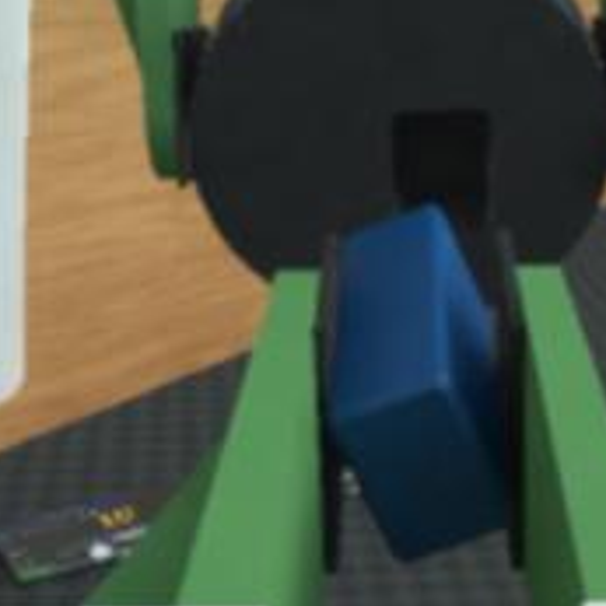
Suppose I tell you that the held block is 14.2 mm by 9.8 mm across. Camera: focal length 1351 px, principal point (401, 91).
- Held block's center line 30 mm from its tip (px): (421, 452)
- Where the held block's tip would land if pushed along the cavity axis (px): (415, 148)
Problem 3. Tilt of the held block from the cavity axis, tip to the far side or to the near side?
Far side
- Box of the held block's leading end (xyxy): [352, 208, 482, 349]
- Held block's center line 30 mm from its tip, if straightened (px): (422, 493)
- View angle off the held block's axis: 25°
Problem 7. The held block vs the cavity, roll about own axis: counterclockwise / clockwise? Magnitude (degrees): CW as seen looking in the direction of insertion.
Counterclockwise, 22°
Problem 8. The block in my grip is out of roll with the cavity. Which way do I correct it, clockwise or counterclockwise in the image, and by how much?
Clockwise, by 22°.
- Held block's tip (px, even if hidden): (417, 279)
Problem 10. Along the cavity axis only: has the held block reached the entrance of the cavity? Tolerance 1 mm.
No
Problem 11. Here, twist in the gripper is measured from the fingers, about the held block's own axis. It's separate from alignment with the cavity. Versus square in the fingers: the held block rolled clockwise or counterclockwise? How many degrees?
Counterclockwise, 22°
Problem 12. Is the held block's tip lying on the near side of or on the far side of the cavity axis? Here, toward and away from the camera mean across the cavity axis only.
Near side
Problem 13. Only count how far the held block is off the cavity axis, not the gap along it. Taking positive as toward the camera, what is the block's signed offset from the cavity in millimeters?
+3 mm
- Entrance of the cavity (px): (442, 172)
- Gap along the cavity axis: 28 mm
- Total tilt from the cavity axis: 7°
